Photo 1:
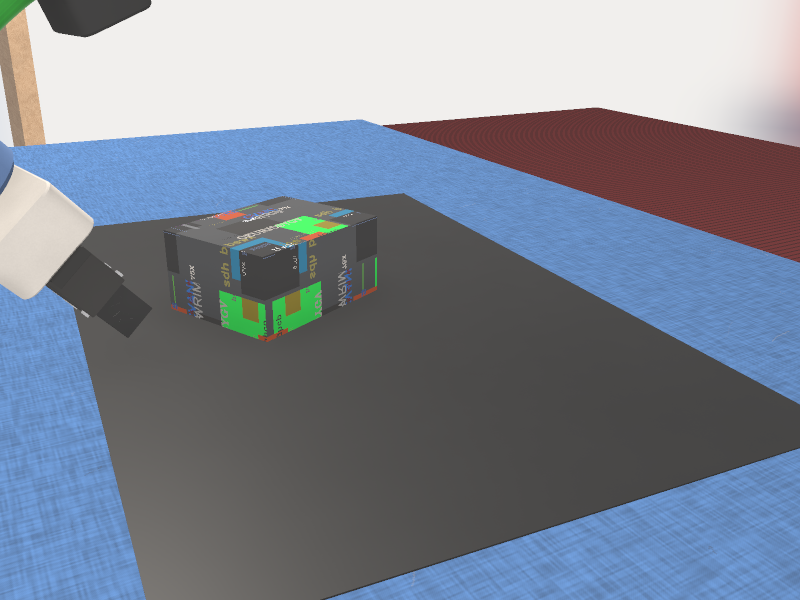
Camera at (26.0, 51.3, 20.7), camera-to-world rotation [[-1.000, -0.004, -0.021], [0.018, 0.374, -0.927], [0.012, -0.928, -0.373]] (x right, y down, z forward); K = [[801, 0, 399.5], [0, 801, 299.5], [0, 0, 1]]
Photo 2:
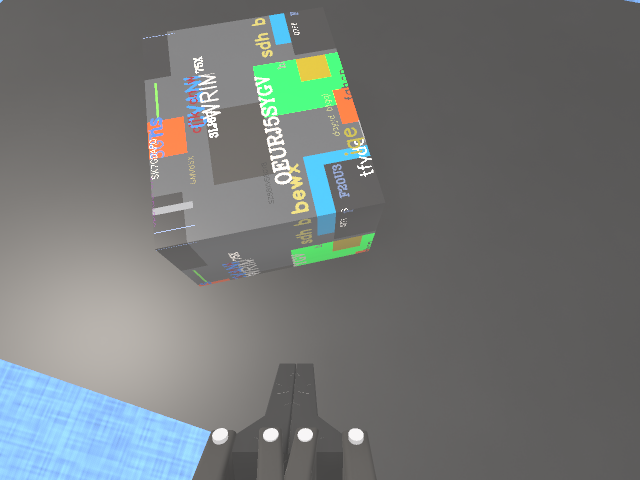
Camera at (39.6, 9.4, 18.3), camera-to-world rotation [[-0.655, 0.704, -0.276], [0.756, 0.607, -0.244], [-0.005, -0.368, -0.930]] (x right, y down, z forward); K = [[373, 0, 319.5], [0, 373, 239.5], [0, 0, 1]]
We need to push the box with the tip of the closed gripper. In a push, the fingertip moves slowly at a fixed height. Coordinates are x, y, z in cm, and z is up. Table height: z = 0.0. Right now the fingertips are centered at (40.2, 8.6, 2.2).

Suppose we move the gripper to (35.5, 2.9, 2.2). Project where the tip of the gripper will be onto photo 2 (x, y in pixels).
(275, 221)

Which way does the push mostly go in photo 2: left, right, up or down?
up

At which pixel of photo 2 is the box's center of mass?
(260, 148)

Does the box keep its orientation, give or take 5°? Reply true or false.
true

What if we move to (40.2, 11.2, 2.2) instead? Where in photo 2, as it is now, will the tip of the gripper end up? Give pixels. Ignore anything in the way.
(345, 432)
